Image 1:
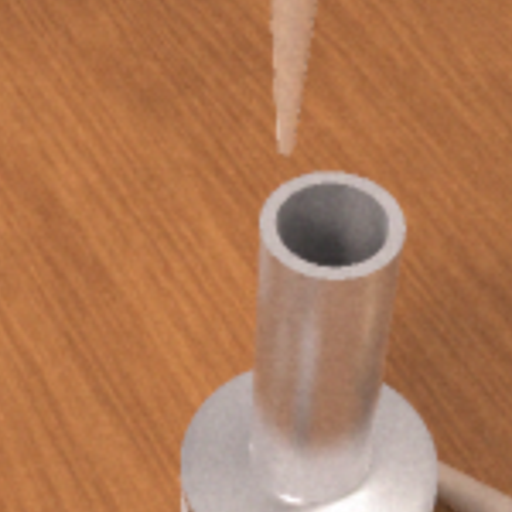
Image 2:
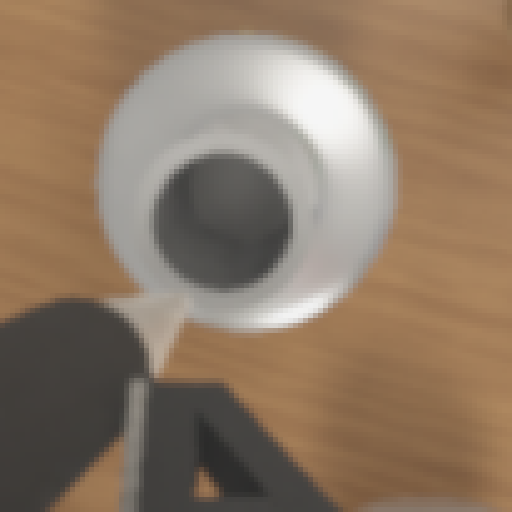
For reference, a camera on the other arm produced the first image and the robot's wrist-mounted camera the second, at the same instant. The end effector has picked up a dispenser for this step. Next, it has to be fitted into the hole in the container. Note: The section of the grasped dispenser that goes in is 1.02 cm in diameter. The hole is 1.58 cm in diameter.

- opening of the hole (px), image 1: (332, 224)
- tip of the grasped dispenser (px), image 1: (285, 150)
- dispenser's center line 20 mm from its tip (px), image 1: (292, 22)
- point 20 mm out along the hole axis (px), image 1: (342, 118)
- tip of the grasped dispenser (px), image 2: (180, 302)
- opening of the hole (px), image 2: (222, 222)
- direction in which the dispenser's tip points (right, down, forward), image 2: [0.08, 0.11, 0.99]
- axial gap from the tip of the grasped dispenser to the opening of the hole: 16.4 mm
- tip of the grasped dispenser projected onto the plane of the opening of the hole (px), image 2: (192, 282)
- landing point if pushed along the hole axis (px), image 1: (280, 235)
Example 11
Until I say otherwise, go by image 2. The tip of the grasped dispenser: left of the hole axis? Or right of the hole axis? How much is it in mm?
left, 3.4 mm
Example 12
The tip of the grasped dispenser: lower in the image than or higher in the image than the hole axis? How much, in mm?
lower, 6.8 mm
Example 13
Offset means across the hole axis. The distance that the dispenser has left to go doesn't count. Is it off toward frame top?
No
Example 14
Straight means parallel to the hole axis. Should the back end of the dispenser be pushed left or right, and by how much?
Right, 3°
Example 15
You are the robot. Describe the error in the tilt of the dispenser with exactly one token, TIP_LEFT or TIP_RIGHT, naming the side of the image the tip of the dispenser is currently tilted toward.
TIP_RIGHT
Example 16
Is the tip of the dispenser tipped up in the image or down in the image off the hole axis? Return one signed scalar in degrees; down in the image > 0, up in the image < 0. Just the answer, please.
3
